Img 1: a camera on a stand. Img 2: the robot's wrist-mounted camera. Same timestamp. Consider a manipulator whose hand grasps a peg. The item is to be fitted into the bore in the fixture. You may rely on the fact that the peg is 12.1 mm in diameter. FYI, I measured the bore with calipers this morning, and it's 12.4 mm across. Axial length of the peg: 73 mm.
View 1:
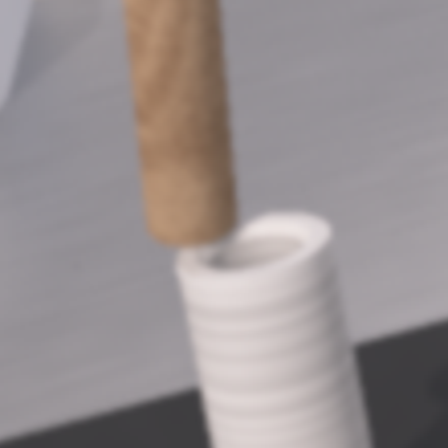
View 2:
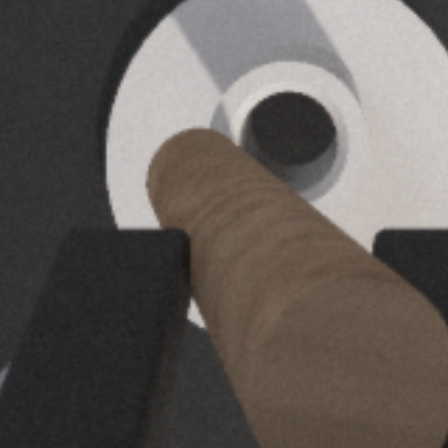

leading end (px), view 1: (192, 220)
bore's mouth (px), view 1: (253, 245)
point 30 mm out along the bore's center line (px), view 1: (210, 24)
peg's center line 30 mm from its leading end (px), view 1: (173, 21)
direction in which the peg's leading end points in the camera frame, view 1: [0.02, 0.92, 0.40]
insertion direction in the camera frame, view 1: [0.16, 0.97, 0.20]
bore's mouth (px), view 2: (287, 144)
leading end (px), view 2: (196, 179)
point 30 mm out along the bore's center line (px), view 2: (275, 190)
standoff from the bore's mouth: 1.6 mm
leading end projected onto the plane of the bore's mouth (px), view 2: (198, 176)
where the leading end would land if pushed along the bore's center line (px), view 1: (194, 232)

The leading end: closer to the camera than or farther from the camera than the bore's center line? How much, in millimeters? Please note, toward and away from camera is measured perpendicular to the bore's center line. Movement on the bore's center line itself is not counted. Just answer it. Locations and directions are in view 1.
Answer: farther, 9.2 mm

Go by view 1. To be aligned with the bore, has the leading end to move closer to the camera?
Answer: yes

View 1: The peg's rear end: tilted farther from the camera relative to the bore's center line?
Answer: no

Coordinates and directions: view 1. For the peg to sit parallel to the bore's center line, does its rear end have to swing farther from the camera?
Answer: yes

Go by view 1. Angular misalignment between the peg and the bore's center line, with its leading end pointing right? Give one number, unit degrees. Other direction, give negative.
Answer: -5

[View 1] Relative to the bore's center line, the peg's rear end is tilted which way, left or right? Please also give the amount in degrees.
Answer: right, 5°

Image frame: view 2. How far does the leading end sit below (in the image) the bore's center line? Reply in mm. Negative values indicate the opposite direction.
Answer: 3.8
